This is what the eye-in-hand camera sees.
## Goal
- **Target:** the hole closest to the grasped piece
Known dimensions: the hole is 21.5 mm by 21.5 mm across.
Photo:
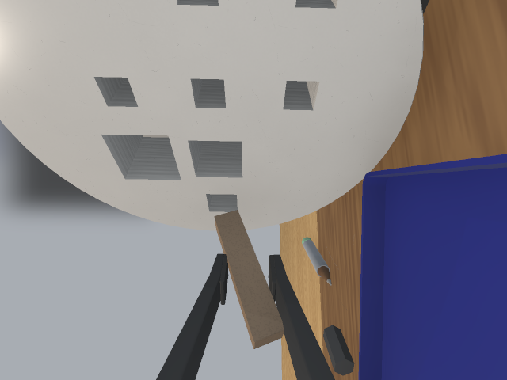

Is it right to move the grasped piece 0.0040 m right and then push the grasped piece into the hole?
Not yet. That move goes the wrong way. Tilt the grasped piece's back end 20 degrees left and 5 degrees farther from the camera, pivoting on its tip. Shift the grasped piece 0.0040 m left. Then push it straight in.

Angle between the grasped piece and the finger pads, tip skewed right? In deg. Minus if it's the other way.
-20

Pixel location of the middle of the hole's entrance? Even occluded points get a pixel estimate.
[222, 203]

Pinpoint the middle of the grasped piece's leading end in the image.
[226, 219]

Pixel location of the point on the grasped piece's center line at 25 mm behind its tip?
[237, 250]

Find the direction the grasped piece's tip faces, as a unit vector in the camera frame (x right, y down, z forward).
[-0.34, -0.71, 0.62]

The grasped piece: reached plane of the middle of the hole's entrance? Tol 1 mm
No

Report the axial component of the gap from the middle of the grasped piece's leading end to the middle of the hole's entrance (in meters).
0.0147

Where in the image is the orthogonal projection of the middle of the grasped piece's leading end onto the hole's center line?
[220, 220]

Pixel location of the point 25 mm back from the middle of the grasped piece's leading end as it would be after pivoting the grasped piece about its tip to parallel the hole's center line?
[223, 253]

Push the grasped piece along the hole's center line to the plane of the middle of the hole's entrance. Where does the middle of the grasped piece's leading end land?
[228, 202]
